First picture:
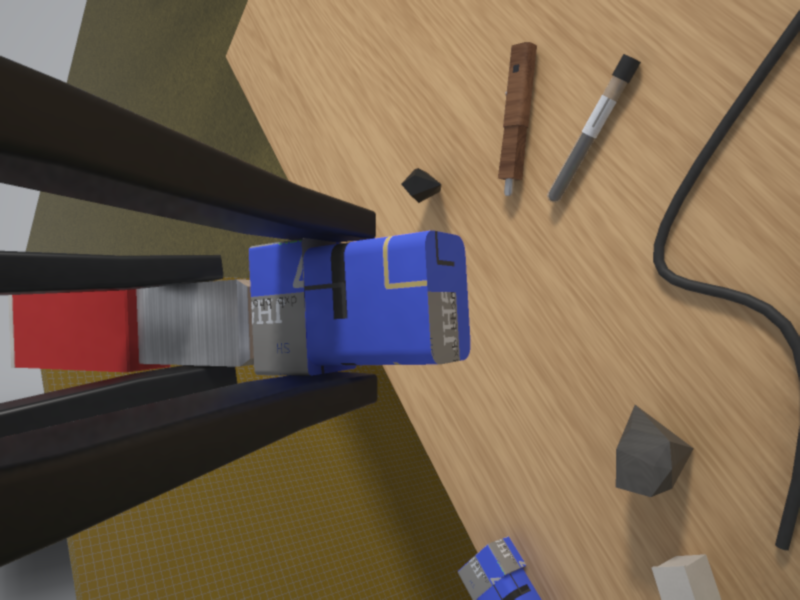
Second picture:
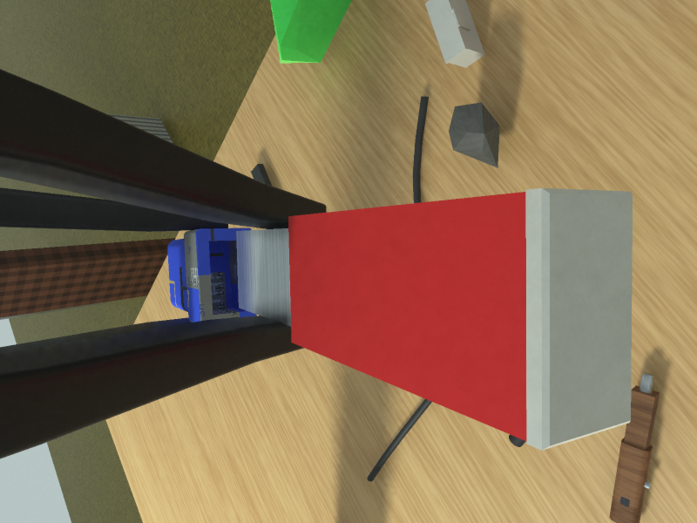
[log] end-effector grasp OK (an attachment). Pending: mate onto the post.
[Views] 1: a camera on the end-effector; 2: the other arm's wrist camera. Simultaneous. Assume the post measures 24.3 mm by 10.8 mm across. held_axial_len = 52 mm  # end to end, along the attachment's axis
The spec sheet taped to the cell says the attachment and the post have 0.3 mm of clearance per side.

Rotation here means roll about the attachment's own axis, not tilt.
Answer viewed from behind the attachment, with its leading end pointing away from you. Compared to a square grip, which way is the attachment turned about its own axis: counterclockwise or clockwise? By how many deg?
0°
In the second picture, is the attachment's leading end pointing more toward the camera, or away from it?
Toward
